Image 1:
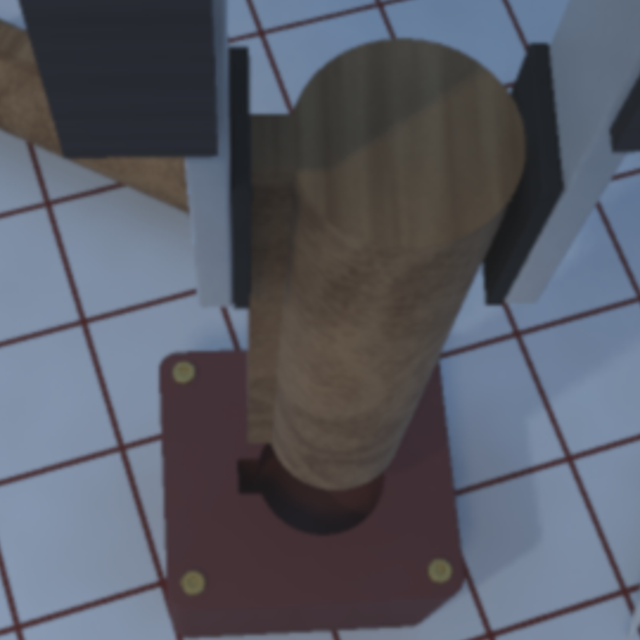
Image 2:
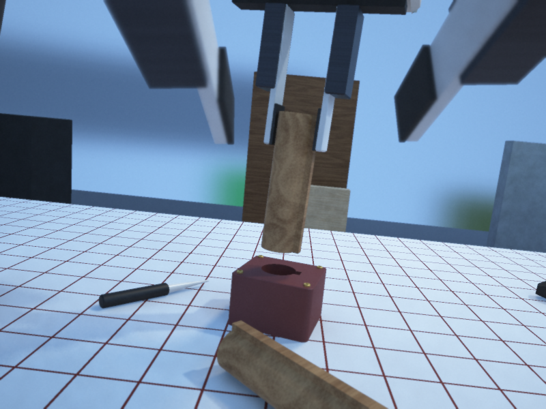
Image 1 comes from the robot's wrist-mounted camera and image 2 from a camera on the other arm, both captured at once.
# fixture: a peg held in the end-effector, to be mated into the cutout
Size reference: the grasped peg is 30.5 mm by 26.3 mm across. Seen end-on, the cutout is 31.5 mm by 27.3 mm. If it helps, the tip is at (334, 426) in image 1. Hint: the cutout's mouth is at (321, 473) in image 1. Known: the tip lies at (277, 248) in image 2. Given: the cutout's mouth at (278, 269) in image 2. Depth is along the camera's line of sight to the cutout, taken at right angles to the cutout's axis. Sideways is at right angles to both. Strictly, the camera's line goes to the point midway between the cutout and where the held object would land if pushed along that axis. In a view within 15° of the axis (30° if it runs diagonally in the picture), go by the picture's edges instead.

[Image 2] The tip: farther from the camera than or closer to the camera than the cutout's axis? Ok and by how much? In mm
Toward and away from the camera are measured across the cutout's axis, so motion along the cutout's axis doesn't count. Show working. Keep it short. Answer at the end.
Image 2: tip at (277, 248), cutout at (278, 269)
Image 1: tip at (334, 426), cutout at (321, 473)
Let g be the gap along the axis, d the offset away from image 2's camera, and s the offset to the right in image 2
s ≈ -2.2 mm
In image 2 it looks 16.1 mm out along the axis: 0.95 g + 0.31 d = 16.1
In image 1 it looks 9.7 mm out along the axis: 0.31 g - 0.74 d - 0.6 s = 9.7
Solving: g = 18.2 mm, d = -3.7 mm
So: 3.7 mm closer
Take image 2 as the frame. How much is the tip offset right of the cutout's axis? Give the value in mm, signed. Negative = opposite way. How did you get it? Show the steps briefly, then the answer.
Tip at (277, 248), cutout at (278, 269)
Gap along the axis ≈ 18.2 mm
Pushed straight in, it lands at (275, 270)
Its miss has a component of 2.8 px left
Scale that way ≈ 1.28 px/mm
Offset = 2.8 / 1.28 = 2.2 mm
So: -2.2
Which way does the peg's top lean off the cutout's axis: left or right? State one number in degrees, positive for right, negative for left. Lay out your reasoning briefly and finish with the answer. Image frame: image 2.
Tip at (277, 248)
50 mm back along its center line: (287, 183)
If it were straight, that would be at (284, 183)
The difference has a component of 2.9 px right
At about 1.34 px/mm, that's 2.9 / 1.34 = 2.2 mm
Its top leans asin(2.2 / 50) = 3° that way, so its tip points left
So: 3
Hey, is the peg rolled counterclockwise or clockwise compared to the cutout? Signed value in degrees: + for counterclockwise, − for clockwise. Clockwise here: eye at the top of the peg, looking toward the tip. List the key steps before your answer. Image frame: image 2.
Across its tip, its midline runs from (259, 243) to (296, 252)
Matched to the cutout, that would run from (259, 244) to (296, 252)
So it's rolled about 2° clockwise
So: -2
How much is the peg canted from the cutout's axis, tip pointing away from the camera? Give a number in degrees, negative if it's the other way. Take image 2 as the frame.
0
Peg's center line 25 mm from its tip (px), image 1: (345, 382)
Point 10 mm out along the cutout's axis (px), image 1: (326, 459)
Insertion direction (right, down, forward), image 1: [-0.05, 0.29, 0.96]
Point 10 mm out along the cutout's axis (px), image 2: (279, 257)
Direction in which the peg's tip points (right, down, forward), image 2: [-0.14, 0.98, 0.16]
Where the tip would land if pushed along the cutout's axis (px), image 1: (324, 453)
